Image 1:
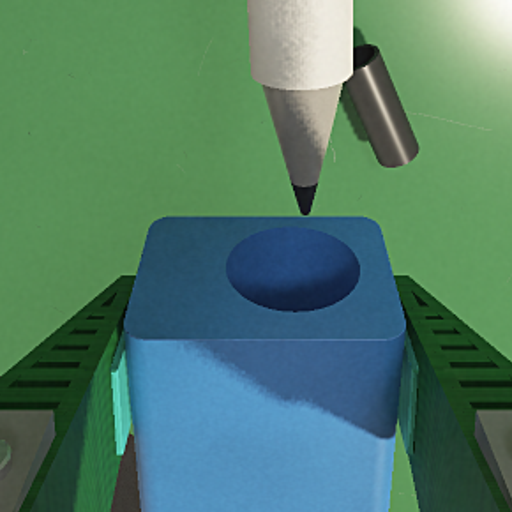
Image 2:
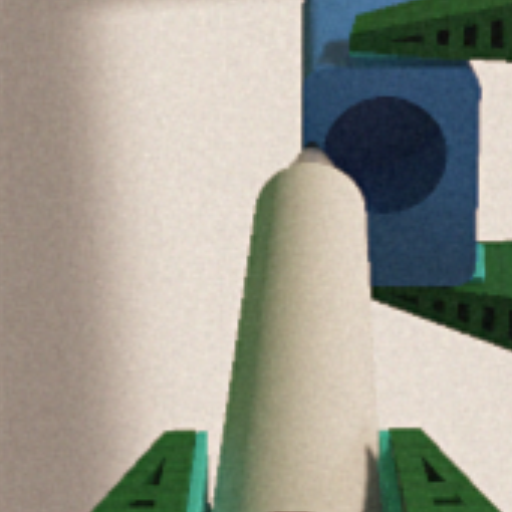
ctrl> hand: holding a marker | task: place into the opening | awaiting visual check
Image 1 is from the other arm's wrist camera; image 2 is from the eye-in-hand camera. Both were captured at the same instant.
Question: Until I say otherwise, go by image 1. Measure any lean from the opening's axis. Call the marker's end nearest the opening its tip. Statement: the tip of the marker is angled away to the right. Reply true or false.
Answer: true
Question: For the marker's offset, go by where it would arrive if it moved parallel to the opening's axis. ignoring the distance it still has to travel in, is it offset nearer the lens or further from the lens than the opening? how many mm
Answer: further from the lens, 13.2 mm
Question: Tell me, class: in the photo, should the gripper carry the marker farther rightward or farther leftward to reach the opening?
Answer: It should carry it farther leftward.
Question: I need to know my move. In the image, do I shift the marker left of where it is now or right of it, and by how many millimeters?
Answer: Left of it, 2.0 mm
